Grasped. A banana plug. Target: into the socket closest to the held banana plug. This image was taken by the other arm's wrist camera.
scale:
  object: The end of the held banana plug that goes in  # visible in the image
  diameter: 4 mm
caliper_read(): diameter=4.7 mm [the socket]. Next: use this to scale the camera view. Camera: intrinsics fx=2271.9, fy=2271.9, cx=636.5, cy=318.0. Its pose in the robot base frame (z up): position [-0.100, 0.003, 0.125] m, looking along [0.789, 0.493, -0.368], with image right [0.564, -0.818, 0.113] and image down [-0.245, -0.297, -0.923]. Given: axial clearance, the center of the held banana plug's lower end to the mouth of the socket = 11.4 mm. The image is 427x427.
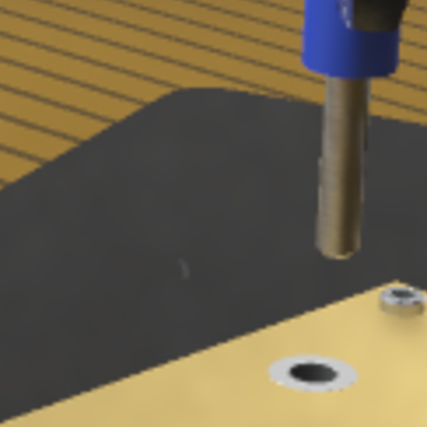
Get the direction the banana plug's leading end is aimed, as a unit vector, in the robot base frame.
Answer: [0.02, 0.02, -1.00]
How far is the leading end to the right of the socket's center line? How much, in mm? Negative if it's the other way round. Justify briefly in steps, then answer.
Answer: Leading end at x=337, y=252, socket at x=313, y=373
Gap along the axis ≈ 11.4 mm
Pushed straight in, it lands at x=329, y=366
Its miss has a component of 15.6 px right
Scale that way ≈ 10.86 px/mm
Offset = 15.6 / 10.86 = 1.4 mm
Answer: 1.4
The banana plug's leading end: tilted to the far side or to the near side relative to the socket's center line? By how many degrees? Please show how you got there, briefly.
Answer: Leading end at x=337, y=252
10 mm back along its center line: x=344, y=149
If it were straight, that would be at x=344, y=148
The difference has a component of 0.9 px to the near side
At about 3.46 px/mm, that's 0.9 / 3.46 = 0.3 mm
Its top leans asin(0.3 / 10) = 2° that way, so its leading end points to the far side
Answer: 2° to the far side
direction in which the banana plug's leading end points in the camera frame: [-0.11, 0.91, 0.39]
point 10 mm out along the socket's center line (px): x=320, y=273
